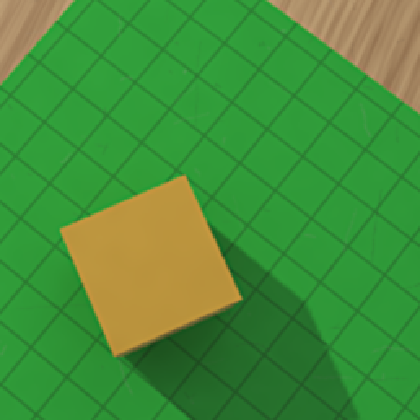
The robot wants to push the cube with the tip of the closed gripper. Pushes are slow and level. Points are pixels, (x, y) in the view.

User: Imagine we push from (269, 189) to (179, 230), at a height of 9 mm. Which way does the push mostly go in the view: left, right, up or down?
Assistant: left

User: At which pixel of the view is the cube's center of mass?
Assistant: (151, 271)

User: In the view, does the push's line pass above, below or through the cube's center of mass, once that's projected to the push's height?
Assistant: Above it

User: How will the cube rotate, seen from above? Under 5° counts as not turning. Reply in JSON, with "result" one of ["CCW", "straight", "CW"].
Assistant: {"result": "CCW"}
